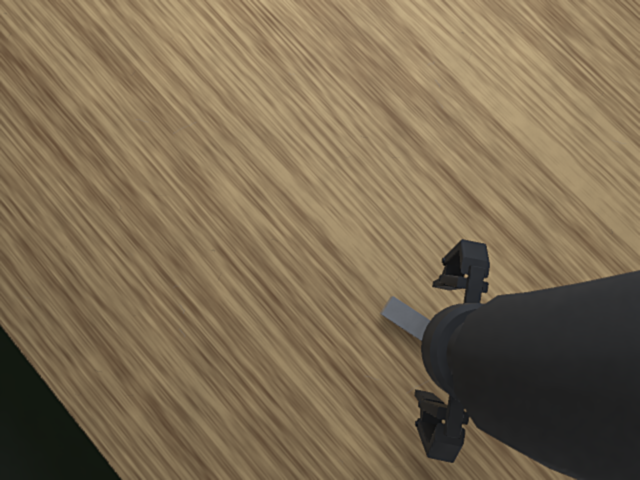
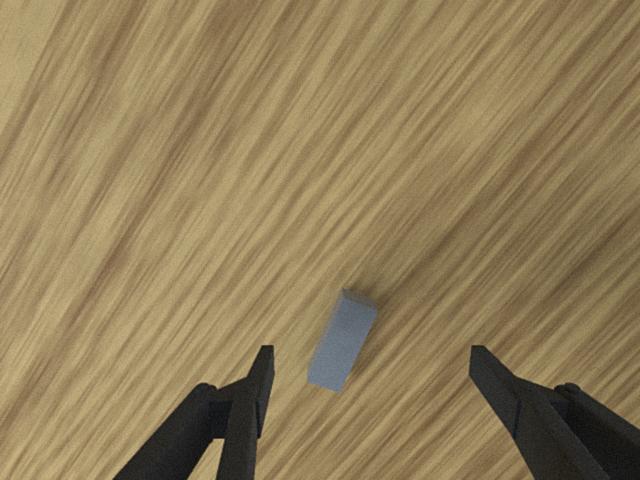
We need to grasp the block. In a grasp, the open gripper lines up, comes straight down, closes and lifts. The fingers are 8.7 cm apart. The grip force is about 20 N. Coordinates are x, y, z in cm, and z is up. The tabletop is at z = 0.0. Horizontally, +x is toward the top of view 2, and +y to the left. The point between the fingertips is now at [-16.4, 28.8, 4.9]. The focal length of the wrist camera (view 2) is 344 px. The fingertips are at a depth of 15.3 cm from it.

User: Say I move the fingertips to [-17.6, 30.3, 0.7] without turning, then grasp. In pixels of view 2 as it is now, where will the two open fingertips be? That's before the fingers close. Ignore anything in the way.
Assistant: [258, 339] and [410, 339]

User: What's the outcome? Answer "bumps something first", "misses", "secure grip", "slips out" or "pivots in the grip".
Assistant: secure grip
